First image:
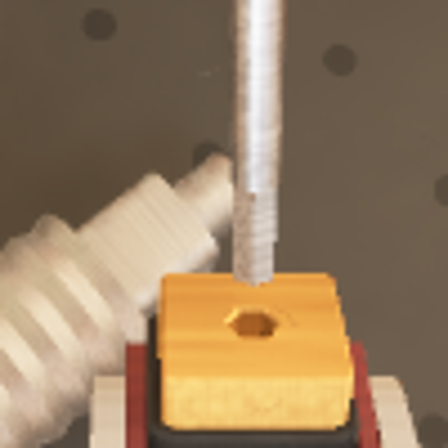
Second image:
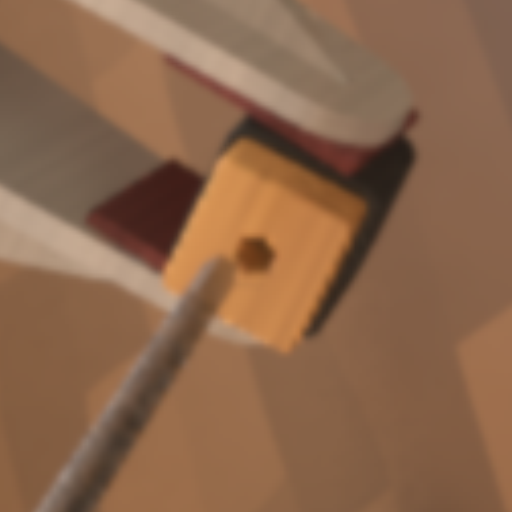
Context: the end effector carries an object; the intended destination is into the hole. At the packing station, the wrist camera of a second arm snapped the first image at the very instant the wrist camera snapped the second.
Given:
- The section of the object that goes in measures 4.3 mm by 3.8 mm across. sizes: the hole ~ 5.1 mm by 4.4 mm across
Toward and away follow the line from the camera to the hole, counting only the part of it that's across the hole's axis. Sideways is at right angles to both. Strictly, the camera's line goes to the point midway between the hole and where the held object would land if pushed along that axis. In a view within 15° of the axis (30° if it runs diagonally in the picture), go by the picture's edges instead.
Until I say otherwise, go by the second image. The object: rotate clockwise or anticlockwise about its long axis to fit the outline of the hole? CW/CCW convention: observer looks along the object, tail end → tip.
Clockwise
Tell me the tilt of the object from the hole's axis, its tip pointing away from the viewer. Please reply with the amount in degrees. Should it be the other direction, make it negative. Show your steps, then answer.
Tip at [221, 271]
30 mm back along its center line: [139, 397]
If it were straight, that would be at [112, 402]
The difference has a component of 20.7 px toward the viewer
At about 9.1 px/mm, that's 20.7 / 9.1 = 2.3 mm
Its tail end leans asin(2.3 / 30) = 4° that way, so its tip points away from the viewer
Answer: 4
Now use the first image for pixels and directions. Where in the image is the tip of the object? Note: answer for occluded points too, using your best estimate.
[253, 275]
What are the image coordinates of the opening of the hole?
[252, 322]
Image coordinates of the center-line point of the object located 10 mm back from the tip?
[255, 180]
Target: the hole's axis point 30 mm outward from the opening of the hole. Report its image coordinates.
[282, 36]
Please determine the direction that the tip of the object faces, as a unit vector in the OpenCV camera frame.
[0.06, 0.75, 0.66]
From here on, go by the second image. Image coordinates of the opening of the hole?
[255, 256]
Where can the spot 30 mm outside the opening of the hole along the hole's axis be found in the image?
[155, 381]
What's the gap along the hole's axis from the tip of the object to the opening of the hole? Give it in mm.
7.3 mm
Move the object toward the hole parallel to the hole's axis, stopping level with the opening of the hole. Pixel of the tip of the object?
[243, 244]
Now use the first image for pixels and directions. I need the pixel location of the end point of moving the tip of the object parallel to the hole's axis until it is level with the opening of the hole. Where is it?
[247, 334]
